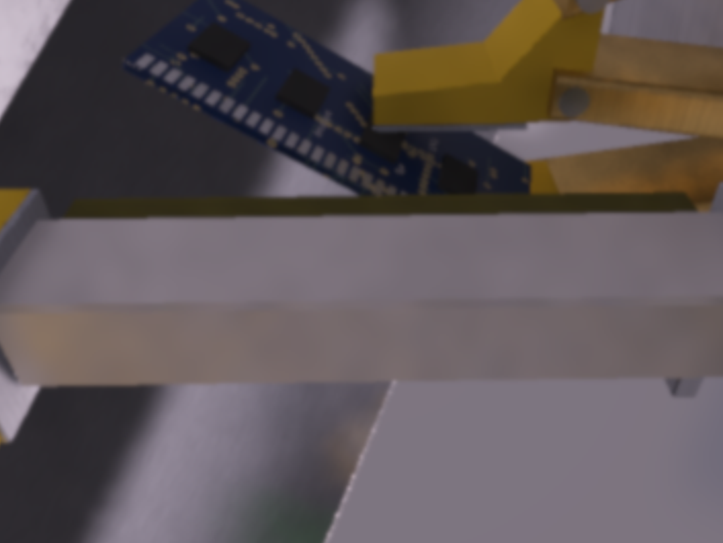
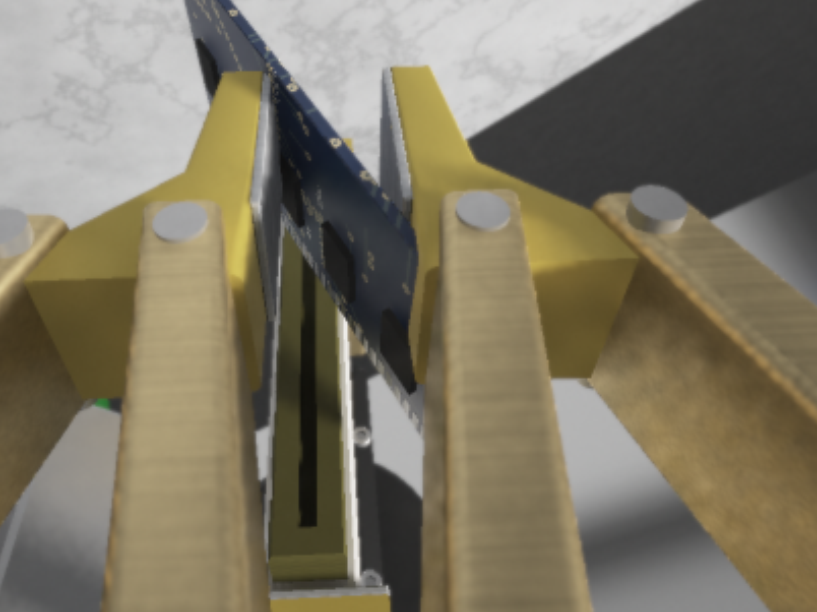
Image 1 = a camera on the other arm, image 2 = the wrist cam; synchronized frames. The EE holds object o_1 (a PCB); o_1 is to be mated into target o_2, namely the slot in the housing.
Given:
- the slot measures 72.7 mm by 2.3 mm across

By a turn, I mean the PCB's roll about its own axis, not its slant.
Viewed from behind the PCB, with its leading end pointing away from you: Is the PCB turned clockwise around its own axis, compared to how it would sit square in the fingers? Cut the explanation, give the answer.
No
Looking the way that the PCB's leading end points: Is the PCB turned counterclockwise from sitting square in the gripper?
Yes
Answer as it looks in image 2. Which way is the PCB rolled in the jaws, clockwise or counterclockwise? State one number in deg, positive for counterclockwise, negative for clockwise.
28
